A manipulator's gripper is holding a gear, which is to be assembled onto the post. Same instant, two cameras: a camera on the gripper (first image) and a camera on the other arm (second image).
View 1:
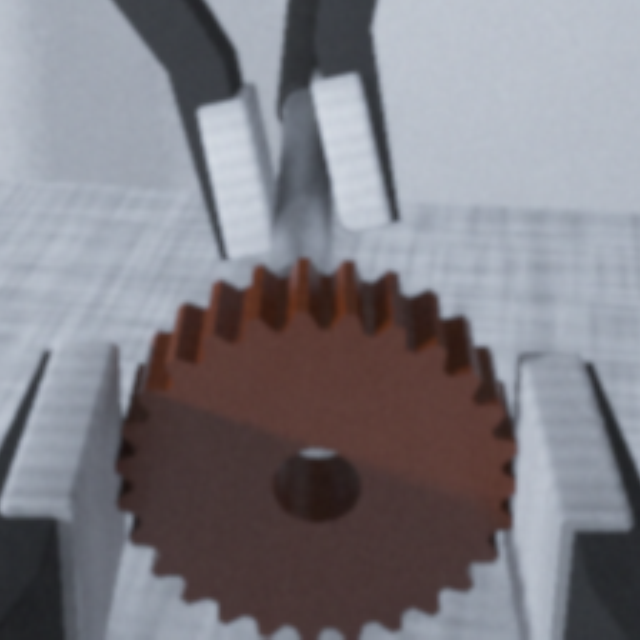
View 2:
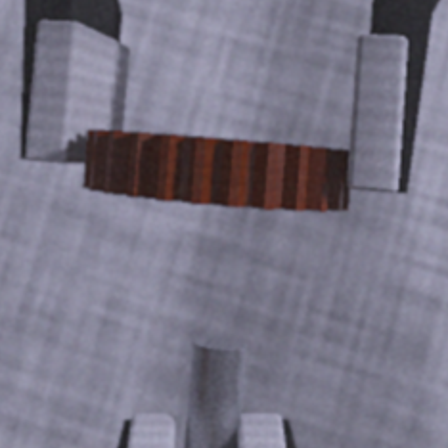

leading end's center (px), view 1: [318, 422]
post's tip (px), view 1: [300, 291]
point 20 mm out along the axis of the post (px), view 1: [295, 401]
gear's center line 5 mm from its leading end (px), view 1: [317, 456]
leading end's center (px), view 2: [215, 197]
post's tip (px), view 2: [219, 342]
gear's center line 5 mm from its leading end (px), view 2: [218, 165]
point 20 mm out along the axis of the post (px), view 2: [229, 214]
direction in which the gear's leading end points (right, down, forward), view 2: [-0.08, 0.99, -0.06]
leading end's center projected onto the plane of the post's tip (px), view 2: [204, 339]
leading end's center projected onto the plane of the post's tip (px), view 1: [320, 295]
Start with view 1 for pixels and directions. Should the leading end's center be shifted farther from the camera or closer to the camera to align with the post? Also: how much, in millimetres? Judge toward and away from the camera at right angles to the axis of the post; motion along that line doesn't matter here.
closer, 1 mm
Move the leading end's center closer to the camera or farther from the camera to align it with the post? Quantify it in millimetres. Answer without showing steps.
closer, 1 mm
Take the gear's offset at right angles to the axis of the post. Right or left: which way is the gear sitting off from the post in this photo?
right
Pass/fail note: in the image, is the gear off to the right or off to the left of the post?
Off to the right
